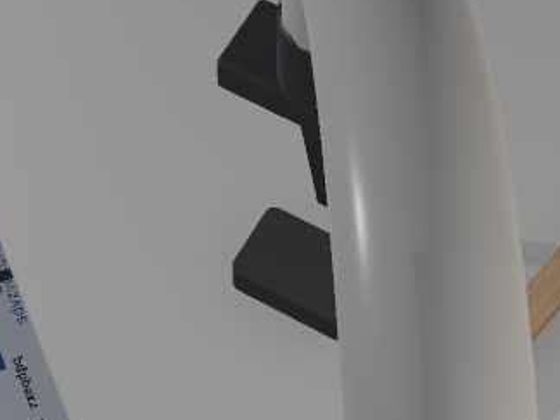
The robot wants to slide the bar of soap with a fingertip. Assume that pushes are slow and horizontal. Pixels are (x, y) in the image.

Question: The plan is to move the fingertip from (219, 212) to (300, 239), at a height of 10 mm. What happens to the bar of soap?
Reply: It slides, and turns clockwise by about 20° (seen from above).
